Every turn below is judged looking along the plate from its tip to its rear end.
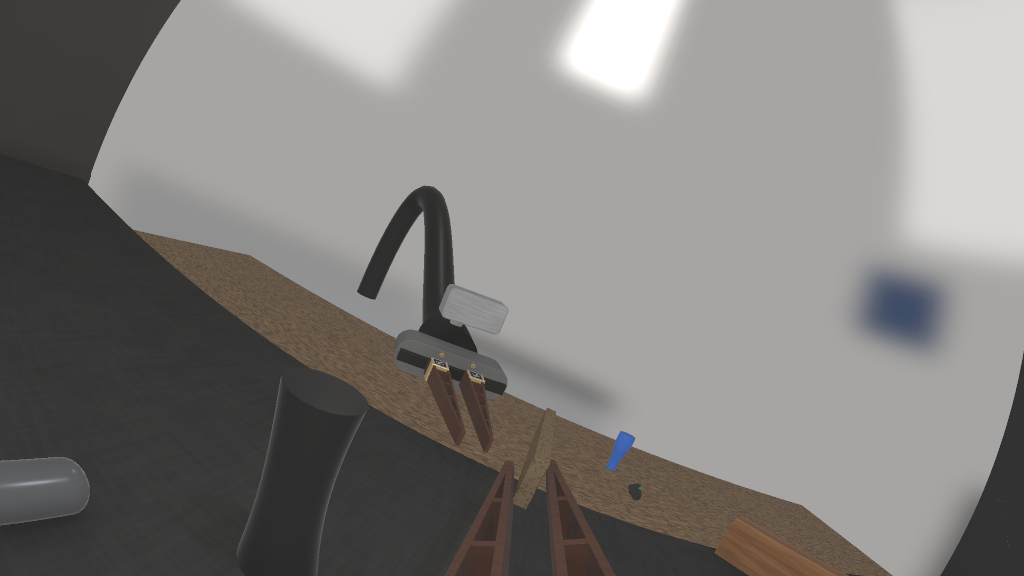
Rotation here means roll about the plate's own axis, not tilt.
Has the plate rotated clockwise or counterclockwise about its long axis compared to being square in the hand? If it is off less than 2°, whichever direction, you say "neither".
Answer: Counterclockwise
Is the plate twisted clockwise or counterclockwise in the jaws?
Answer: Counterclockwise
